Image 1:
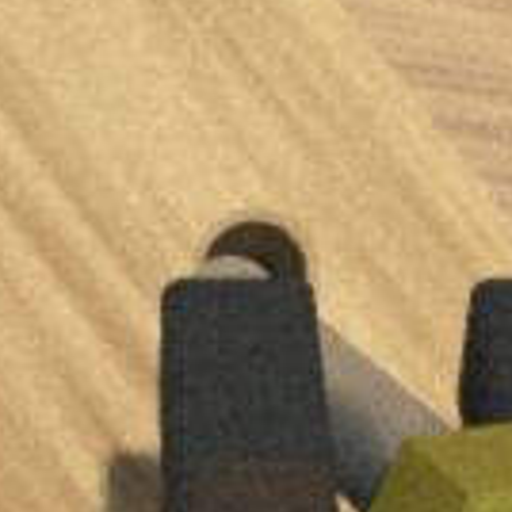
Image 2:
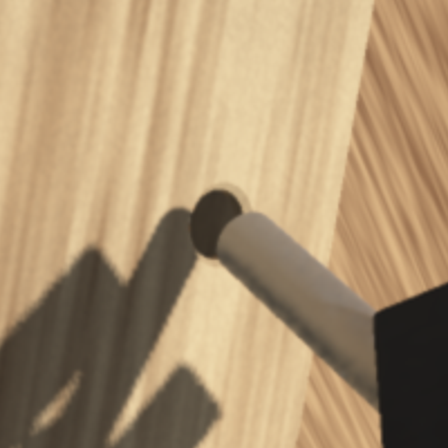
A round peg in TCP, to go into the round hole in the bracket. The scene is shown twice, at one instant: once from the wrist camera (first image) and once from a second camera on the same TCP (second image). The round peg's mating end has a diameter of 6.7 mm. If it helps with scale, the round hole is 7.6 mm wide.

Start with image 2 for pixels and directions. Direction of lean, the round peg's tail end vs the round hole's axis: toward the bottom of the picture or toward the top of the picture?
down
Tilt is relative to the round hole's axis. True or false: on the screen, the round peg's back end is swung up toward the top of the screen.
False
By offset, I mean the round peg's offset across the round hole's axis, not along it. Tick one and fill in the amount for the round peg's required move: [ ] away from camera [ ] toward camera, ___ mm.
Away from camera, 4.4 mm
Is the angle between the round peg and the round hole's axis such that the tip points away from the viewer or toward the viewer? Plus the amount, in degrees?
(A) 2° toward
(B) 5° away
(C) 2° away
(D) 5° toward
B
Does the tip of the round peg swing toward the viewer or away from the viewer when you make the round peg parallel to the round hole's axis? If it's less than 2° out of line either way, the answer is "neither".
toward
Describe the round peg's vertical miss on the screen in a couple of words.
Too far down
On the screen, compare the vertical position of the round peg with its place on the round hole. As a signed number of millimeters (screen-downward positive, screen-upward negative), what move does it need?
-1.0 mm
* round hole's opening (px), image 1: [256, 270]
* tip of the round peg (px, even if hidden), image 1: [224, 302]
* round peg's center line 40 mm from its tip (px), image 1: [388, 455]
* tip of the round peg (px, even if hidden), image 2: [242, 238]
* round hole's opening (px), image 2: [221, 225]
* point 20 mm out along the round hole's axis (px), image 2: [354, 246]
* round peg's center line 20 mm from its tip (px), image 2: [348, 335]
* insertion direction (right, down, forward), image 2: [-0.67, -0.14, 0.73]
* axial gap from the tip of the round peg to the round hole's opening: 8.5 mm
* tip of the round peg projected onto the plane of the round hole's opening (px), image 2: [188, 229]
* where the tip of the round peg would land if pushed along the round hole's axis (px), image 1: [217, 318]
